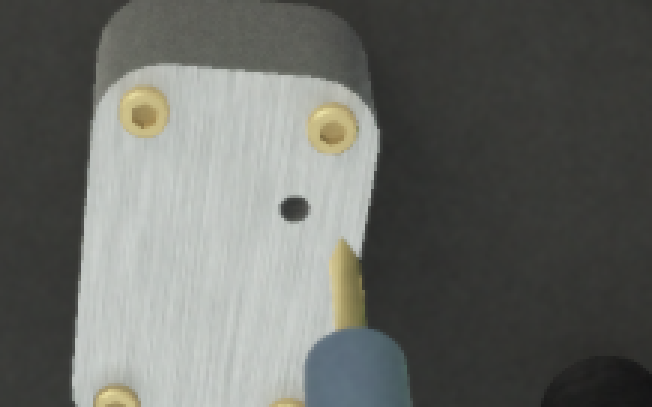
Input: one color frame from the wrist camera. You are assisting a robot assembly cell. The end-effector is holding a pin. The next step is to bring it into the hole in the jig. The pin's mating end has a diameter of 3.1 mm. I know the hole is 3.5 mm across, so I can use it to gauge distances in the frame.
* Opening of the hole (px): [294, 209]
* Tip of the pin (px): [341, 239]
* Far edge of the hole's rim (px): [296, 222]
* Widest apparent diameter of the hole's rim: 31 px
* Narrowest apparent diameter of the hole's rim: 28 px
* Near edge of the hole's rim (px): [293, 195]
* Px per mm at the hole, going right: 8.9
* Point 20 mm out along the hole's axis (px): [302, 301]
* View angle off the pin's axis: 31 degrees
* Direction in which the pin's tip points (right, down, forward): [0.00, -0.63, 0.78]
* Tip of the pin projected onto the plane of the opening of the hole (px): [330, 142]
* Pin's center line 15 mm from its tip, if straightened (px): [350, 316]
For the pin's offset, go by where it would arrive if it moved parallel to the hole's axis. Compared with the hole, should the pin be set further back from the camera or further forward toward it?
Further back
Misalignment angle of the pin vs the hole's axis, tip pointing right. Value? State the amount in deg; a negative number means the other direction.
+1
